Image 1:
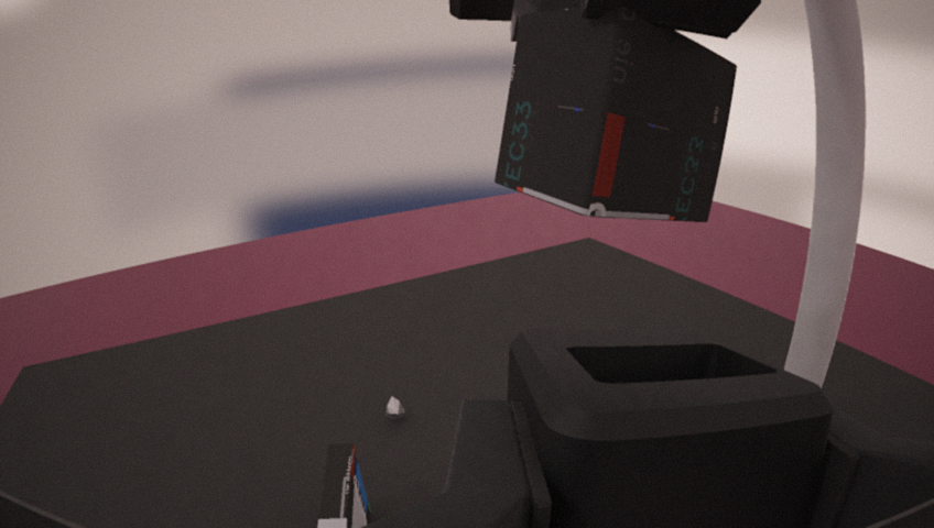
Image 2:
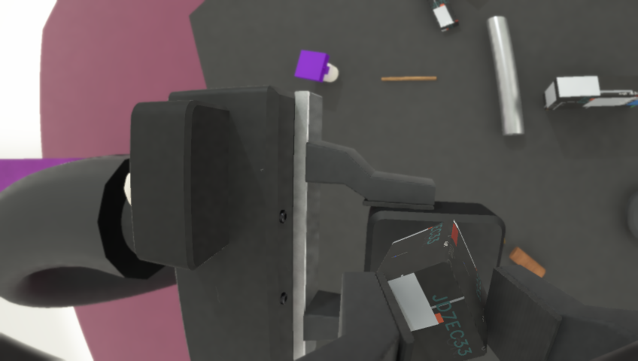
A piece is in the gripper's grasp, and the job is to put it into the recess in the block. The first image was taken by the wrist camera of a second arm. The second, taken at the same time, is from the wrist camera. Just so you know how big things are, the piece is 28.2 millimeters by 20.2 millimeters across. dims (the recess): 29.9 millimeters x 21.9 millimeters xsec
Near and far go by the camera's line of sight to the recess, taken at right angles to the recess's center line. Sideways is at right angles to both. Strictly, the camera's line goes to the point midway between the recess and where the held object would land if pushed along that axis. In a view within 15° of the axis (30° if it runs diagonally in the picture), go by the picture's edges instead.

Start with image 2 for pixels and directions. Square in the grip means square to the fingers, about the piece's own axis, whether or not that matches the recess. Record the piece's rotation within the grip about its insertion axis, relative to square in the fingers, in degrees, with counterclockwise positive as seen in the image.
+34°

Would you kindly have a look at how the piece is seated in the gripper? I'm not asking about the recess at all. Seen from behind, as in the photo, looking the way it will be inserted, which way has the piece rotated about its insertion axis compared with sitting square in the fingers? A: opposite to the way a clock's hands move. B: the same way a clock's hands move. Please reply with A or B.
A

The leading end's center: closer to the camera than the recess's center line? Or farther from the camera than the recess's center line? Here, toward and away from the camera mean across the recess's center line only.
Closer

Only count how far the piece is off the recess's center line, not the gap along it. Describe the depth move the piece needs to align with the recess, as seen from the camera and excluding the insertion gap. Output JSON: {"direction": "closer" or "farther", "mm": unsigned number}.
{"direction": "farther", "mm": 10.8}

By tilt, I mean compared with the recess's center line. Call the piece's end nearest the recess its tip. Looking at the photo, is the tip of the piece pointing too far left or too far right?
It's pointing too far right.

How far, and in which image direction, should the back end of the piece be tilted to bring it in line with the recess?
16° to the right

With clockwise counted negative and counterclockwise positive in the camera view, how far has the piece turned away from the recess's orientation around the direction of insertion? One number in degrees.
+31°
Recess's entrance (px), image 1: (668, 360)
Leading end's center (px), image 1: (606, 202)
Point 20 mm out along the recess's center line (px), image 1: (676, 233)
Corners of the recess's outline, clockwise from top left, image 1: (563, 346), (715, 343), (782, 372), (598, 384)
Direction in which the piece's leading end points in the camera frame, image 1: [-0.15, 0.95, 0.29]
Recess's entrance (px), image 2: (426, 274)
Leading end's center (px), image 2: (440, 271)
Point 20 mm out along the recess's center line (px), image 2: (434, 300)
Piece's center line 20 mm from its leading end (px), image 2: (431, 311)
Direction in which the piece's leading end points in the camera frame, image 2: [0.42, -0.23, 0.88]
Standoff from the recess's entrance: 24.2 mm
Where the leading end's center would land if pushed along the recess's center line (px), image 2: (429, 244)
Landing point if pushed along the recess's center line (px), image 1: (599, 362)

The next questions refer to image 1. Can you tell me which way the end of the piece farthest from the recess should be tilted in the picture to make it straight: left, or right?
Left

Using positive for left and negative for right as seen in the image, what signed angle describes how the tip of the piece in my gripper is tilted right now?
12°
